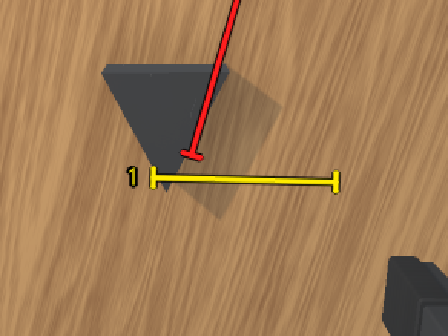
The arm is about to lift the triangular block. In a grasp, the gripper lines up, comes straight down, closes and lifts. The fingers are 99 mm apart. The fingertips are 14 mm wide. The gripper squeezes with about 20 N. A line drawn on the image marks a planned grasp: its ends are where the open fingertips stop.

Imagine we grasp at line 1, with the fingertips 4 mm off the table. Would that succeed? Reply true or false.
false
